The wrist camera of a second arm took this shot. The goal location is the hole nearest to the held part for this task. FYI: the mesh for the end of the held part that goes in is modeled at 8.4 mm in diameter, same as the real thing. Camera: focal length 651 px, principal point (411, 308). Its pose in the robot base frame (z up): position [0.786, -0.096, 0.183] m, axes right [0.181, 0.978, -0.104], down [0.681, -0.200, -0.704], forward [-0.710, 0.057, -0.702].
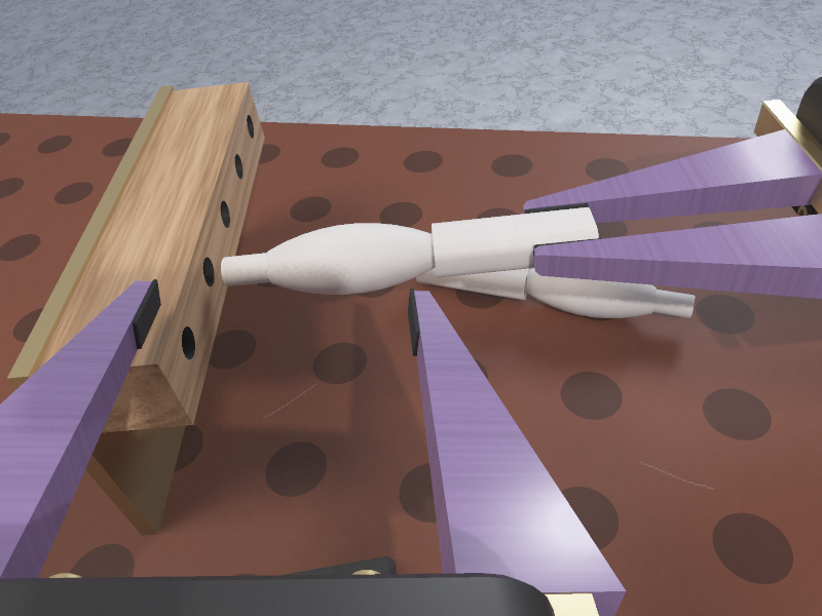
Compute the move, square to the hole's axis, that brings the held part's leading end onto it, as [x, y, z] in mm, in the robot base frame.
[-1.5, 0.2, -0.6]
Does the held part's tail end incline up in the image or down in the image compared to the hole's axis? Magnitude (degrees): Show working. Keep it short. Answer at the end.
Tip at (225, 272)
50 mm back along its center line: (401, 253)
If it were straight, that would be at (401, 254)
The difference has a component of 0.5 px up in the image
At about 3.6 px/mm, that's 0.5 / 3.6 = 0.1 mm
Its tail end leans asin(0.1 / 50) = 0° that way
=> 0°
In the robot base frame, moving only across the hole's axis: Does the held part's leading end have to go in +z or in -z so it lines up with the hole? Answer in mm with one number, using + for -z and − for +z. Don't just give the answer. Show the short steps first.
Move down in the image ≈ -0.5 mm, along [0.63, -0.10, -0.77]
Move away from the camera ≈ 1.5 mm, along [-0.76, 0.12, -0.64]
z: -0.5 × -0.77 + 1.5 × -0.64 = -0.6 mm
=> 0.6
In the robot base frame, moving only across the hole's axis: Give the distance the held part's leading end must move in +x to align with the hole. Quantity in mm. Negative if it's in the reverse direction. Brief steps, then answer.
Move down in the image ≈ -0.5 mm, along [0.63, -0.10, -0.77]
Move away from the camera ≈ 1.5 mm, along [-0.76, 0.12, -0.64]
x: -0.5 × 0.63 + 1.5 × -0.76 = -1.5 mm
=> -1.5
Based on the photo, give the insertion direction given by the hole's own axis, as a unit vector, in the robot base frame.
[-0.15, -0.99, 0.00]
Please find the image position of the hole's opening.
(208, 272)
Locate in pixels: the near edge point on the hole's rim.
(203, 272)
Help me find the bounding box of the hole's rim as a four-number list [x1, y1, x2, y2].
[203, 257, 214, 287]
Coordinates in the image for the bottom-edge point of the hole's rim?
(210, 287)
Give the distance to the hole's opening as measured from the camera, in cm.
19.5 cm
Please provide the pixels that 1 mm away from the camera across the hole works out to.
1.2
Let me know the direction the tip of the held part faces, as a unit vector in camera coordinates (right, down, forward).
[-0.99, 0.10, 0.05]
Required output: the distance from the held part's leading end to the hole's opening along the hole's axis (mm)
5.4 mm
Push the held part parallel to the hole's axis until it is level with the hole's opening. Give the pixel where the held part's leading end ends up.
(207, 273)
